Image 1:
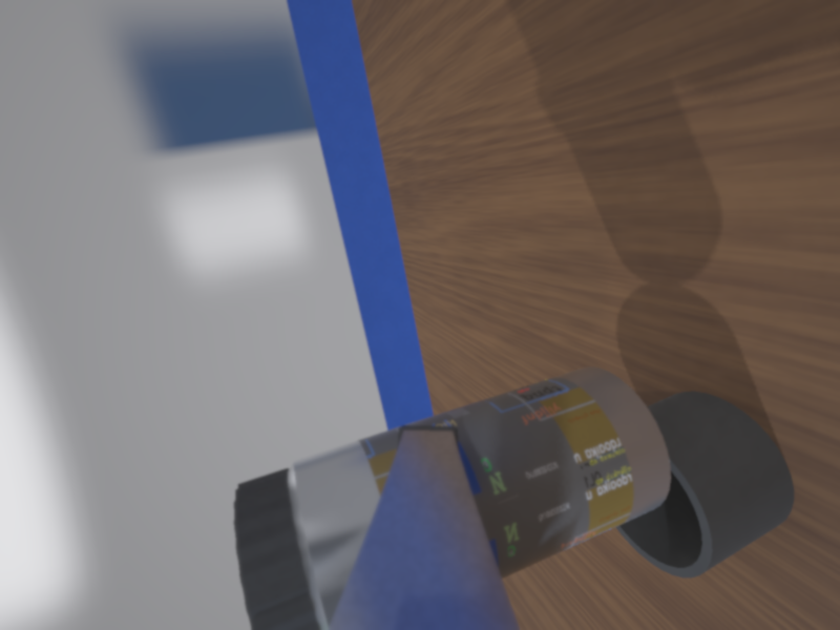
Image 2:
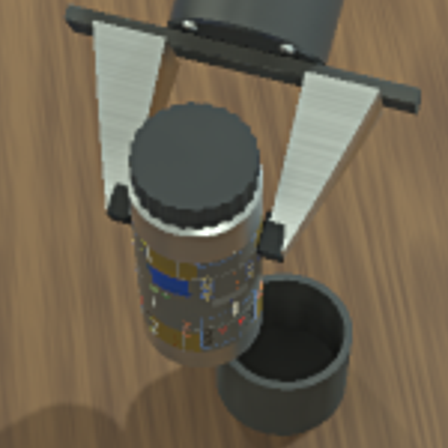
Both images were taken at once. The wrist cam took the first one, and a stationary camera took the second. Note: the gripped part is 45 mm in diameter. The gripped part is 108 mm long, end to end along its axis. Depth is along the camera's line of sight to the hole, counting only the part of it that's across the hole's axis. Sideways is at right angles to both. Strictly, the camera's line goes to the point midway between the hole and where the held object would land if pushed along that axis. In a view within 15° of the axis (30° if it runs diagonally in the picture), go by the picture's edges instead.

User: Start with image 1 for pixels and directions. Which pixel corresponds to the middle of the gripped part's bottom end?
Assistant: [614, 434]

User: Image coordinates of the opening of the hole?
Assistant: [640, 498]

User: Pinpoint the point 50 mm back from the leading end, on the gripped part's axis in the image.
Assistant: [471, 489]

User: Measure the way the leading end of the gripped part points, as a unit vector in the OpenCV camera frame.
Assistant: [0.93, -0.24, 0.28]

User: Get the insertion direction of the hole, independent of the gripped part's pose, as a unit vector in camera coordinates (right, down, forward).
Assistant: [0.91, -0.27, 0.31]

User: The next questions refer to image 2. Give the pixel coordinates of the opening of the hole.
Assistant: [285, 330]

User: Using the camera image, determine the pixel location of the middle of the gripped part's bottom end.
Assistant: [202, 317]

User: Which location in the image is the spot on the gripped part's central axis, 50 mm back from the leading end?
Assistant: [198, 248]

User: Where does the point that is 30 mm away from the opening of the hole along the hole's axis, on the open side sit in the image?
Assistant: [288, 287]

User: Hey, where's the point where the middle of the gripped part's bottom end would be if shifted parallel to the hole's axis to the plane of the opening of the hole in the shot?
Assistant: [201, 333]

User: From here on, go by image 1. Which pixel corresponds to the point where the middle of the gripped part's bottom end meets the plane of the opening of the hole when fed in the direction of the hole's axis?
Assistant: [643, 421]

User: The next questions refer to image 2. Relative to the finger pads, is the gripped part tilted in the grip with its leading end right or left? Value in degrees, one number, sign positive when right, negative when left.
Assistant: 0

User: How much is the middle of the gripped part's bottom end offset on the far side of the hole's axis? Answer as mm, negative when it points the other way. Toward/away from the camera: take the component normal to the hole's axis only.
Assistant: -3.2

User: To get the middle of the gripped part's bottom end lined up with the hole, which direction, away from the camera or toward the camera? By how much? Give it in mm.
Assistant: away, 3.2 mm

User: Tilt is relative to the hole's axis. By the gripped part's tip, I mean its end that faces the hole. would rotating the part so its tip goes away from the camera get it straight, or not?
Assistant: no

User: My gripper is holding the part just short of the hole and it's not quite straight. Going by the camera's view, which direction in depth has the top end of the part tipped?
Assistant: Toward the camera

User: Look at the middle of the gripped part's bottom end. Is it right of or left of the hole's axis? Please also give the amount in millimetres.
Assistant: left, 31.8 mm

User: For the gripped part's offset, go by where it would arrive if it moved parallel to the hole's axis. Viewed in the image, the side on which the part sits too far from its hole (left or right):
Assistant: Left

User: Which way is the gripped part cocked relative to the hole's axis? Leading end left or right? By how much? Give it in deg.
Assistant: right, 1 degree

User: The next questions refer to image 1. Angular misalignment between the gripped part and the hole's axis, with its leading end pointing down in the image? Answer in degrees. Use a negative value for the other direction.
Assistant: 3

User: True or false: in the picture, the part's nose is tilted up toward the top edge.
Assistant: False
